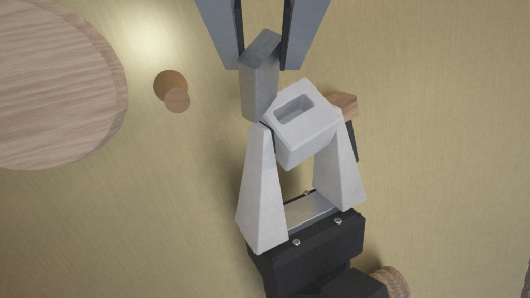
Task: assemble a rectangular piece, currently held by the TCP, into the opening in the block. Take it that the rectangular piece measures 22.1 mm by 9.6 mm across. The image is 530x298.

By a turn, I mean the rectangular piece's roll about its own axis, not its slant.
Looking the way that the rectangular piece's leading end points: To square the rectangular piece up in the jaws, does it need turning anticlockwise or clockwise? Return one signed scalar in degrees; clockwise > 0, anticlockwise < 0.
-31
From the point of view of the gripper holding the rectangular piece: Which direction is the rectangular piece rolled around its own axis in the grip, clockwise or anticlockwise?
clockwise
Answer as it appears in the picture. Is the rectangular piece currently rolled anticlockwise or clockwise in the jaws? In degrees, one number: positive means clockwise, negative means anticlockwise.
31
